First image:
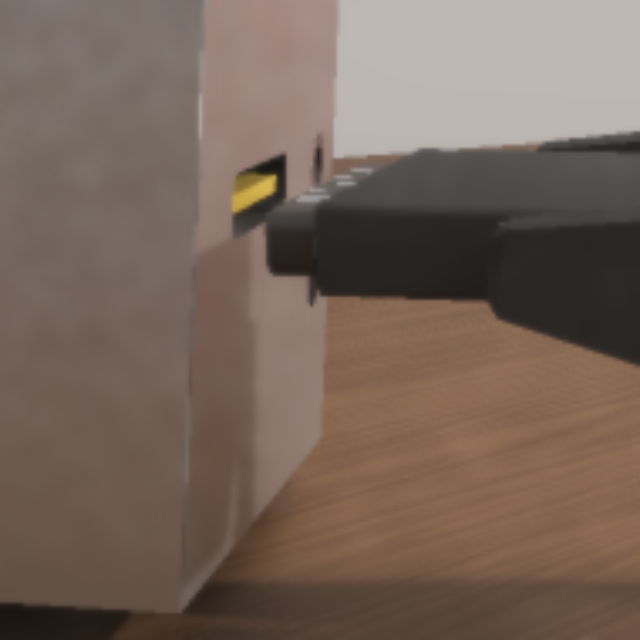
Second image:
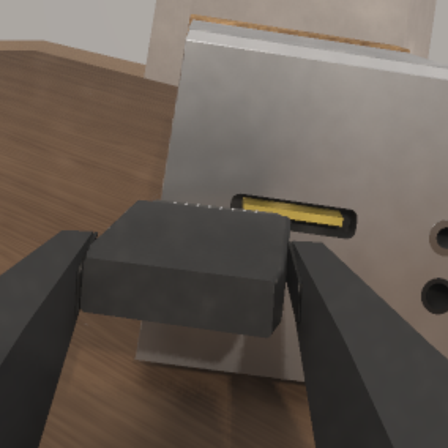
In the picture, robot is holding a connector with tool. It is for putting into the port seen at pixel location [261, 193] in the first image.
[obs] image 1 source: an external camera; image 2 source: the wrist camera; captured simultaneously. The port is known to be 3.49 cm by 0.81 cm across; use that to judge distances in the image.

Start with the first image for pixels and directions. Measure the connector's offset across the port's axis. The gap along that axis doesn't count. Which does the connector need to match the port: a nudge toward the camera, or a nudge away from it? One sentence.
It needs a nudge away from the camera.
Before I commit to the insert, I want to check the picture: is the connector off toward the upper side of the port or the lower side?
It's off toward the lower side in the picture.
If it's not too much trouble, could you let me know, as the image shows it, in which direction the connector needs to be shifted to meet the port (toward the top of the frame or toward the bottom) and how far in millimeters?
Toward the top of the frame, 2.3 mm
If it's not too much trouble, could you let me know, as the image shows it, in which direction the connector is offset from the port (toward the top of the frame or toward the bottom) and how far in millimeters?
Toward the bottom of the frame, 2.3 mm
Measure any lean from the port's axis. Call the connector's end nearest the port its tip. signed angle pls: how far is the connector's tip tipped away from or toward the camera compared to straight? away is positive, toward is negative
+11°
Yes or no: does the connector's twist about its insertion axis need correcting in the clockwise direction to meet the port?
Yes
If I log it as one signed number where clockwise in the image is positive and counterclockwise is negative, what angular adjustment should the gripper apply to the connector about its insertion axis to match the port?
5°
